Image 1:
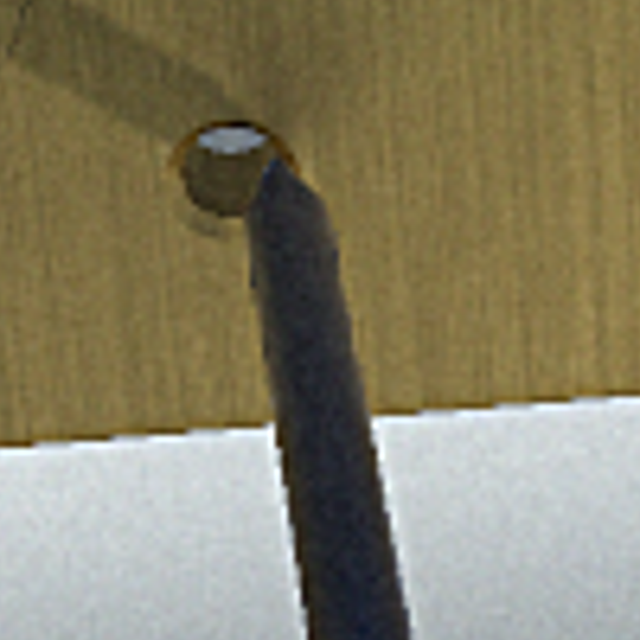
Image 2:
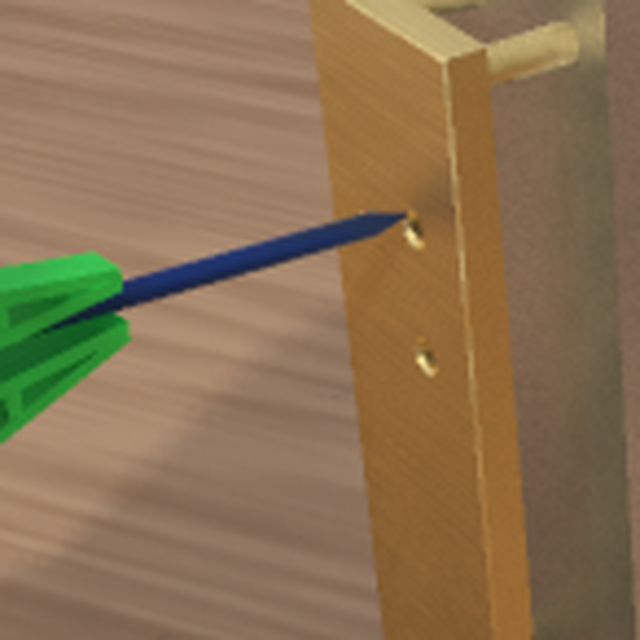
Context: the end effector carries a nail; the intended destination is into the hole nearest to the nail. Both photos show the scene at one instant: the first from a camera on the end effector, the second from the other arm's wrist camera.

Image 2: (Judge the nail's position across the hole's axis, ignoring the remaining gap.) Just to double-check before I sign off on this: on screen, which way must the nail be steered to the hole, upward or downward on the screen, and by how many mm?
Downward, 1.8 mm

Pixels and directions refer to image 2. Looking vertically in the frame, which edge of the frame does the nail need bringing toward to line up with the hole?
The bottom edge

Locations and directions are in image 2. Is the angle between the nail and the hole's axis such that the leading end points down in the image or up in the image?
Down

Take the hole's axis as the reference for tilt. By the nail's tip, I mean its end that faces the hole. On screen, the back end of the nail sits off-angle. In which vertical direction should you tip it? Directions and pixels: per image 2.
Down

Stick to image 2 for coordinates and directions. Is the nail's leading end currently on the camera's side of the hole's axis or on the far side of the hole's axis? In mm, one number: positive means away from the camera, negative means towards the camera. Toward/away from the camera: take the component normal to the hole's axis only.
-0.3

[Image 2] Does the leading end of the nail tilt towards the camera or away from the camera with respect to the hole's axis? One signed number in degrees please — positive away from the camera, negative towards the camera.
2

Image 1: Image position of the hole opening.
[231, 181]

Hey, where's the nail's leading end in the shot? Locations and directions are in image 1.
[276, 162]

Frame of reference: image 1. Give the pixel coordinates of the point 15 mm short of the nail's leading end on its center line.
[314, 377]

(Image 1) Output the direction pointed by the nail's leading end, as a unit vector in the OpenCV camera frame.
[-0.07, -0.52, 0.85]

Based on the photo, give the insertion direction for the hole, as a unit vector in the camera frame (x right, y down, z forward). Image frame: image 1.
[-0.01, -0.52, 0.86]

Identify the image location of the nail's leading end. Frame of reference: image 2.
[407, 214]

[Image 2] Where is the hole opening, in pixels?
[412, 228]

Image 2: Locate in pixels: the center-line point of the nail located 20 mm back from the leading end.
[254, 257]

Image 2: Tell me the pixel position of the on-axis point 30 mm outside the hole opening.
[181, 310]

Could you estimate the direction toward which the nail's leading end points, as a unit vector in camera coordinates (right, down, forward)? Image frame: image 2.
[0.75, -0.28, 0.60]

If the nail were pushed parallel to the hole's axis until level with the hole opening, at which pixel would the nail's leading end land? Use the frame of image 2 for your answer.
[408, 213]

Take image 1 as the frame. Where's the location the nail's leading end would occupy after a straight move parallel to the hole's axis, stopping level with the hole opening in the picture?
[275, 160]
